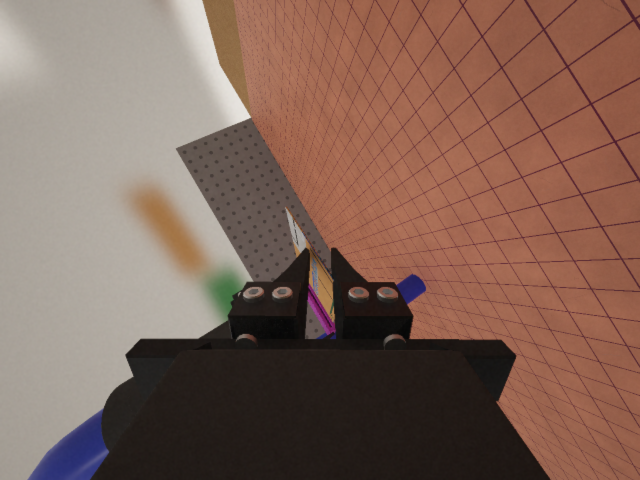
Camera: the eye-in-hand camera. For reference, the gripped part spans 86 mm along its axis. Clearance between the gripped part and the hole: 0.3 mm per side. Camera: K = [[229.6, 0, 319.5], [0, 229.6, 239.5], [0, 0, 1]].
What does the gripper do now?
It's lined up and straight, so push it straight in.
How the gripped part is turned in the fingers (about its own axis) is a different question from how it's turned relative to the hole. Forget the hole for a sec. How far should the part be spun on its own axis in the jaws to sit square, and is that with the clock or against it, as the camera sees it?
31 degrees with the clock
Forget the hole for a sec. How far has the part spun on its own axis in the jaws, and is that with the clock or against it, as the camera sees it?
31 degrees against the clock
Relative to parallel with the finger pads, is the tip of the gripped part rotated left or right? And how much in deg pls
0°
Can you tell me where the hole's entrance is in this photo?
[315, 300]
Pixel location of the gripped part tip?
[315, 291]
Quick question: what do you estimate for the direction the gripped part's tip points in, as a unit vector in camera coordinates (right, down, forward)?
[0.00, 0.45, 0.89]
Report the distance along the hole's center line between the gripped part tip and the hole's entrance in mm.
Can't tell exactly when looking along the axis: about 14 to 37 mm. A side view would settle it.
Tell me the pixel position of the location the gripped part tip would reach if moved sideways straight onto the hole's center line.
[315, 291]
